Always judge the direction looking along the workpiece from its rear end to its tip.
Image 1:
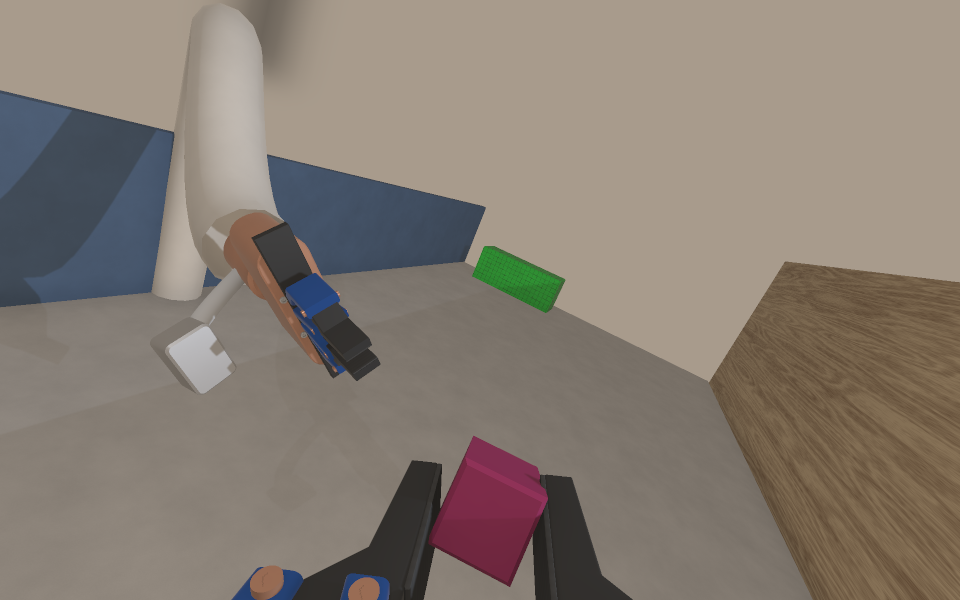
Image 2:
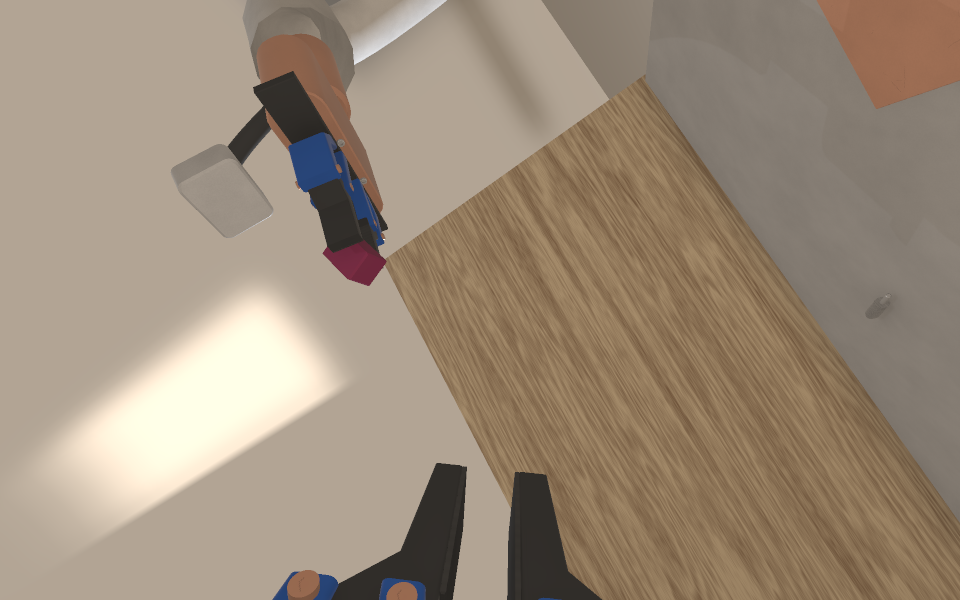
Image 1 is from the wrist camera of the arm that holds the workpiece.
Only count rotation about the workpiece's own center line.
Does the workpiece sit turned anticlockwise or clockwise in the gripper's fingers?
Clockwise
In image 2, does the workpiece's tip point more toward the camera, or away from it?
Toward
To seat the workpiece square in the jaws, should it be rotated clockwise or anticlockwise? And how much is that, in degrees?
20 degrees anticlockwise
